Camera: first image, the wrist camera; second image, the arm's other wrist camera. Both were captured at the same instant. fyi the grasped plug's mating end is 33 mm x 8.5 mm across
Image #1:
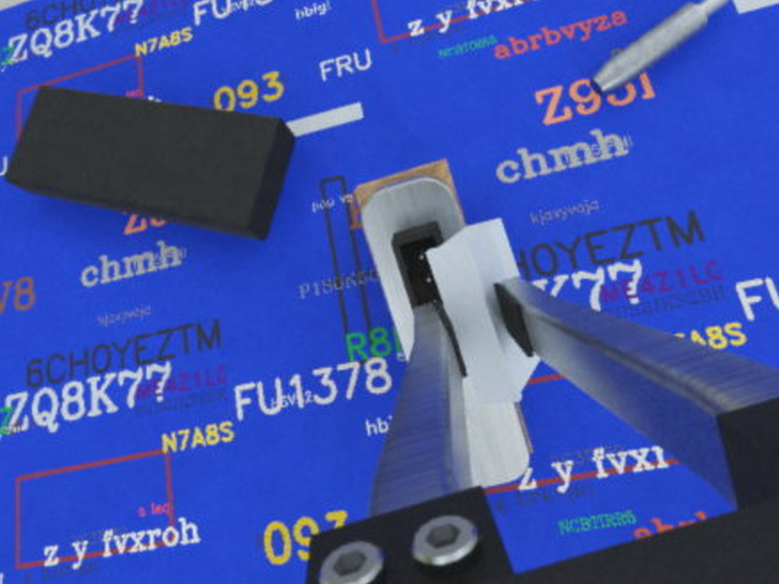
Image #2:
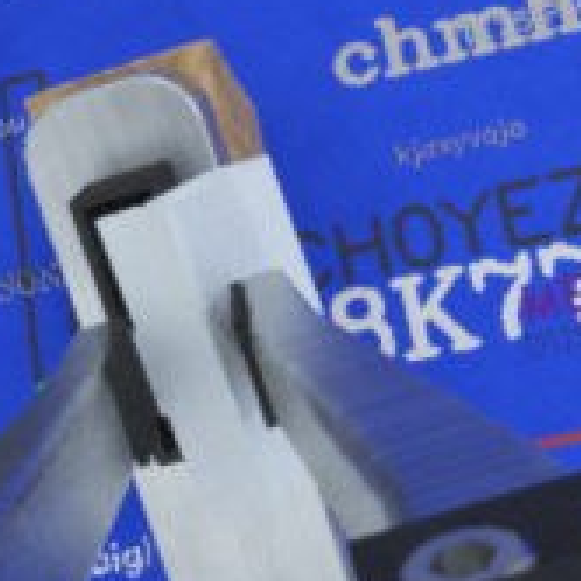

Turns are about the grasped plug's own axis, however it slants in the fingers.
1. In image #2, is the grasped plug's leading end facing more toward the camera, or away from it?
Away

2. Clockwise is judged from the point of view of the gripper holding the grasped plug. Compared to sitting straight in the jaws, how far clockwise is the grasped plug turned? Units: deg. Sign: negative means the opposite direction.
-2

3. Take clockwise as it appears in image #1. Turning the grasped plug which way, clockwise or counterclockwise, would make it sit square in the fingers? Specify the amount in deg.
Clockwise, 2°
